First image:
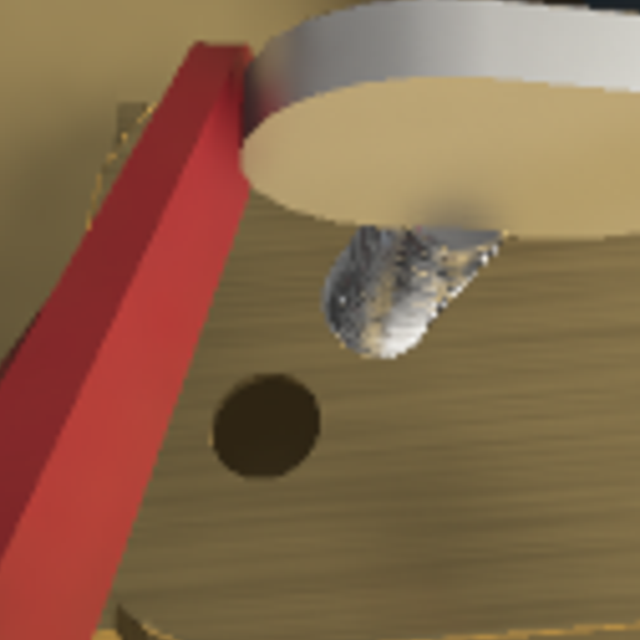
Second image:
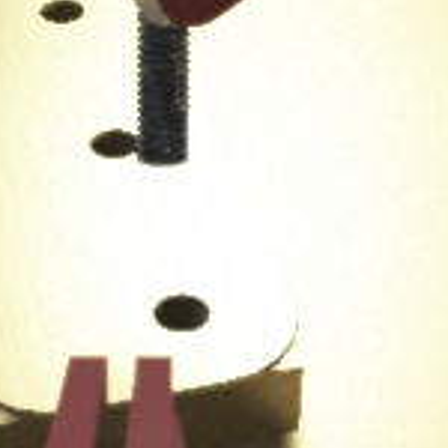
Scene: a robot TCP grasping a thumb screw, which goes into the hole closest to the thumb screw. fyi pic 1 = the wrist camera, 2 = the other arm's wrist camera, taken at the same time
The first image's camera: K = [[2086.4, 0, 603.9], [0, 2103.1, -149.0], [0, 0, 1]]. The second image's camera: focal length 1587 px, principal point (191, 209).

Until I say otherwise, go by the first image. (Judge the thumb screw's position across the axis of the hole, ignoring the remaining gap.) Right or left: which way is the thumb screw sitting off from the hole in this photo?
right

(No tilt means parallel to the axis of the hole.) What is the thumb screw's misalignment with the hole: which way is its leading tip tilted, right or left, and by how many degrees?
Left, 17.4 degrees

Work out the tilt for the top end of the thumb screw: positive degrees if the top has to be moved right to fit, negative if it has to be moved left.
-17.4°

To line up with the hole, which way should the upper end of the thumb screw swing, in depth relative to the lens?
Away from the lens
